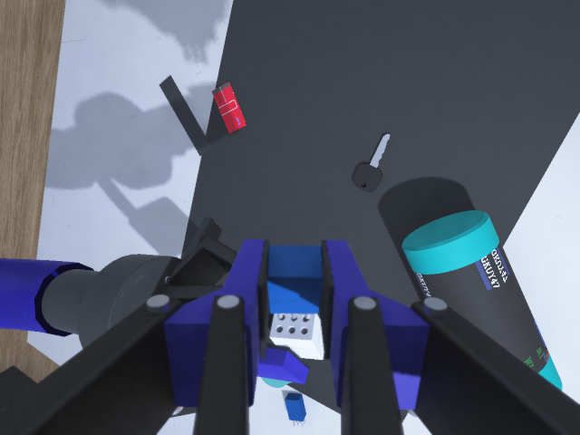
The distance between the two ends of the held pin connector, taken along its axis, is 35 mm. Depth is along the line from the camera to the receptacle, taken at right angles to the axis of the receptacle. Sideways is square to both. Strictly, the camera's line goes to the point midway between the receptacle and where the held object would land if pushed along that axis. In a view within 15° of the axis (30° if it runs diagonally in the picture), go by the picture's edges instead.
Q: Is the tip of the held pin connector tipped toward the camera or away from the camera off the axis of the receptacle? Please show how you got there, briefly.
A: Tip at (293, 309)
30 mm back along its center line: (295, 269)
If it were straight, that would be at (269, 268)
The difference has a component of 11.9 px toward the camera
At about 2.68 px/mm, that's 11.9 / 2.68 = 4.4 mm
Its back end leans asin(4.4 / 30) = 8° that way, so its tip points away from the camera
Final answer: Away

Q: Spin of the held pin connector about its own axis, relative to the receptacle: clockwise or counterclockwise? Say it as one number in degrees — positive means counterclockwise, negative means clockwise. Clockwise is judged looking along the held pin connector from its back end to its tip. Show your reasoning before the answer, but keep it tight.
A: Across its tip, its midline runs from (278, 309) to (309, 309)
Matched to the receptacle, that would run from (278, 307) to (309, 312)
So it's rolled about 9° counterclockwise
Final answer: 9

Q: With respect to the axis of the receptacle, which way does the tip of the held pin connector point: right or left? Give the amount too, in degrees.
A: Left, 12°
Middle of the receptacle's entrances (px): (292, 323)
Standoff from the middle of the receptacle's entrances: 12.1 mm
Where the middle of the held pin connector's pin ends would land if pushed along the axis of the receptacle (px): (301, 322)
